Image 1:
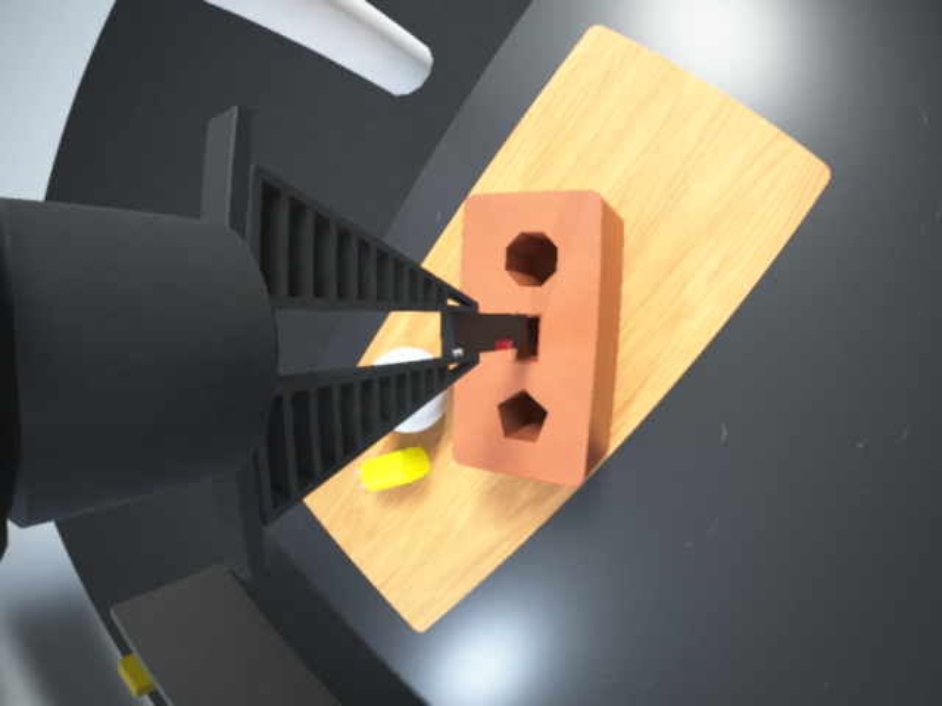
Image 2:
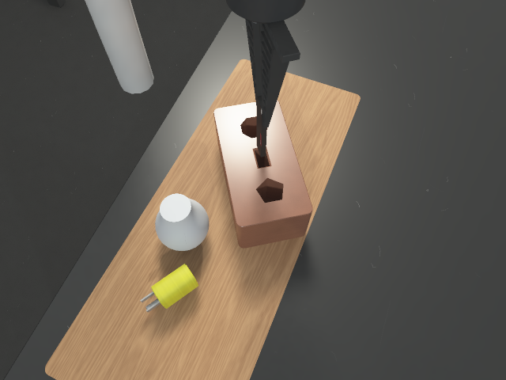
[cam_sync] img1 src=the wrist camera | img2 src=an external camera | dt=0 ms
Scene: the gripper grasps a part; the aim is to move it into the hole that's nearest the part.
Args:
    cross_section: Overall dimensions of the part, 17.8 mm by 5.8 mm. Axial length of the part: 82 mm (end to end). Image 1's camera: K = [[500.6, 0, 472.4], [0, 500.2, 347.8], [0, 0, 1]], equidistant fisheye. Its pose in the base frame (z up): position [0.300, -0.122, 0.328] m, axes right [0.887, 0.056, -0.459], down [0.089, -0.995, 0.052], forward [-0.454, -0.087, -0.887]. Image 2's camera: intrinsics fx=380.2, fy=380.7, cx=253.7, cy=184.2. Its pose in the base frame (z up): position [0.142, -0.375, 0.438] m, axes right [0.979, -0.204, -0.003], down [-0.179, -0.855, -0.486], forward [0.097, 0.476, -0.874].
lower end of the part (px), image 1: (522, 330)
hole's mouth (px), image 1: (526, 339)
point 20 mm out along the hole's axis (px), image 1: (512, 340)
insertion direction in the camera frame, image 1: [0.46, -0.05, 0.89]
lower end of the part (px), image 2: (261, 150)
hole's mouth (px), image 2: (261, 157)
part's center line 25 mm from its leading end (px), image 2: (261, 137)
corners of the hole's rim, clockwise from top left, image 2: (254, 149), (265, 147), (269, 165), (258, 167)
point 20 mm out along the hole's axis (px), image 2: (262, 147)
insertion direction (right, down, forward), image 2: [0.00, 0.49, 0.87]
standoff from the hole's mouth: 6.9 mm
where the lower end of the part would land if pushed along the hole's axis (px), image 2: (260, 153)
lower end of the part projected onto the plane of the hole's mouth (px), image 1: (527, 330)
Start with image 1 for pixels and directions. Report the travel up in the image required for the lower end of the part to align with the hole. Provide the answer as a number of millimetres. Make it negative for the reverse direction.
-4.9
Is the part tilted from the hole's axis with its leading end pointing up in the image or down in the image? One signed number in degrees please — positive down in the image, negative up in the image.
0.0
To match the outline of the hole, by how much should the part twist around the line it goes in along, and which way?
Clockwise, 4.5°.
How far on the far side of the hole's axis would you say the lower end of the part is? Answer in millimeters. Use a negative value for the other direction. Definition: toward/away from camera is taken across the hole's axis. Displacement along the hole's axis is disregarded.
-0.6
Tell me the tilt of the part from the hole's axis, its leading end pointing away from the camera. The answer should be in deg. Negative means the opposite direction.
0.0
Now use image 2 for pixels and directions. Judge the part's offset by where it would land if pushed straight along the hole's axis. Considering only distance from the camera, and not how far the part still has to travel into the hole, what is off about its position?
It is too far from the camera
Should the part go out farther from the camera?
No
